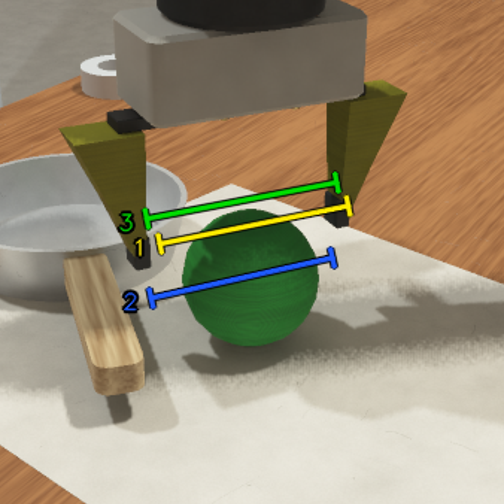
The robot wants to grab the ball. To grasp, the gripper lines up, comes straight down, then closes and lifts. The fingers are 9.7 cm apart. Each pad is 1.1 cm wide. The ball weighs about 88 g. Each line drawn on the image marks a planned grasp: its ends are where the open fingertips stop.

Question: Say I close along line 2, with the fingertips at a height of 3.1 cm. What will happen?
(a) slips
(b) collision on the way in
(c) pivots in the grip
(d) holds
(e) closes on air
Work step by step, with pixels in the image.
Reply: Open fingertips: (151, 298) and (332, 257)
Way in: clear.
The fingers overlap it by 3.5 cm from their tips.
Width at the pads: 6.5 cm
Once gripped, the pads press on it head-on.
Weight: about 88 g
Center of mass: (250, 277), 0.5 cm horizontally from the middle of where it's gripped
The pads can hold that.
Answer: d
